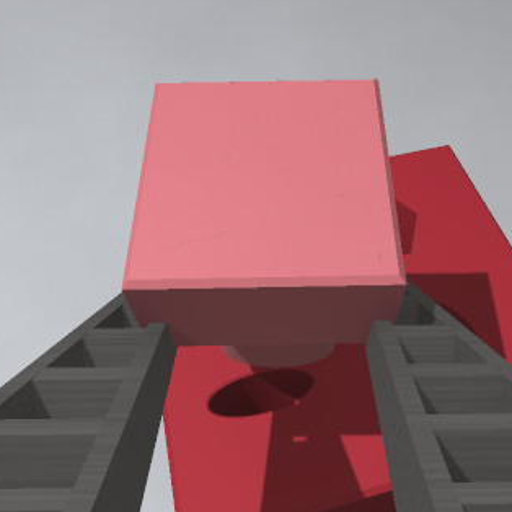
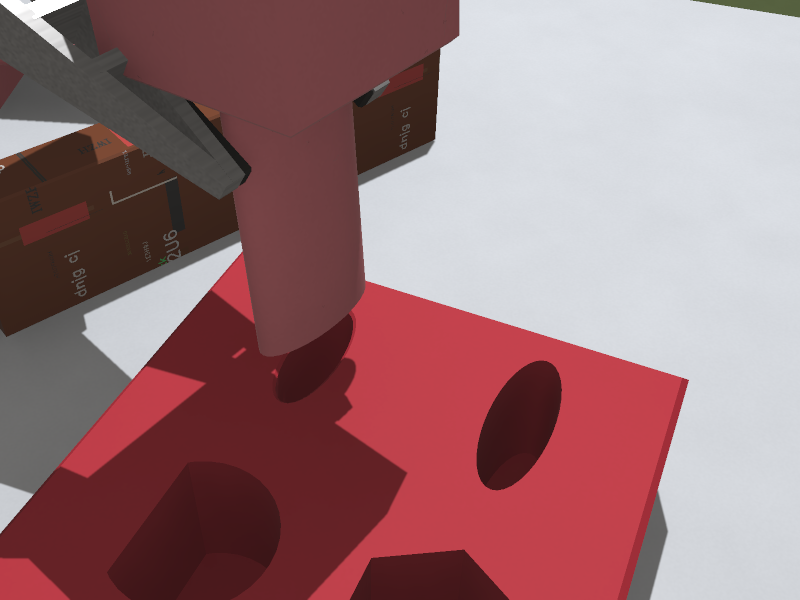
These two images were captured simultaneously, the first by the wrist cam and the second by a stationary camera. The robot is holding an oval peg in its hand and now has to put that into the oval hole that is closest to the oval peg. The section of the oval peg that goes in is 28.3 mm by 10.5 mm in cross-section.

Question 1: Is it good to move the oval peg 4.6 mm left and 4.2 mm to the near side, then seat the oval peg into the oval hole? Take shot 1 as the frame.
Not yet. Tilt the oval peg's top 6 deg to the far side, pivoting on its tip. Roll it 14 deg counterclockwise, as seen from its top. Then make that move, and push it straight in.

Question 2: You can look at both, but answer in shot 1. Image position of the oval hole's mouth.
x=261, y=391

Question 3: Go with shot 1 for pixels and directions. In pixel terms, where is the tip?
x=278, y=346

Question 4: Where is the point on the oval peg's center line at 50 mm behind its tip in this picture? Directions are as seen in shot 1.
x=271, y=248

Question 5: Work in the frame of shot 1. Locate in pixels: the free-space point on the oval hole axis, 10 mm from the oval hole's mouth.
x=260, y=375

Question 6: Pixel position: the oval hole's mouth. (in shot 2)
x=315, y=352

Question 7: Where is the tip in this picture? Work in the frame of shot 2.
x=314, y=314

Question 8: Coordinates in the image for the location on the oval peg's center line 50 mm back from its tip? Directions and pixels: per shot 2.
x=285, y=71

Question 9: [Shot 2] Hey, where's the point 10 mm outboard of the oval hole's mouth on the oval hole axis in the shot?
x=313, y=318

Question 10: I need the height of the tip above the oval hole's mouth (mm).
16.9 mm

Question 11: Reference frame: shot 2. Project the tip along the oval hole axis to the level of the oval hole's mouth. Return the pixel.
x=317, y=375

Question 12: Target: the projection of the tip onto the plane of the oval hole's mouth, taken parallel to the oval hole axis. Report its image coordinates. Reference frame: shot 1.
x=278, y=375

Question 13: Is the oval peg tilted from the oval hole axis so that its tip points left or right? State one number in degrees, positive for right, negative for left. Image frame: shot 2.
3
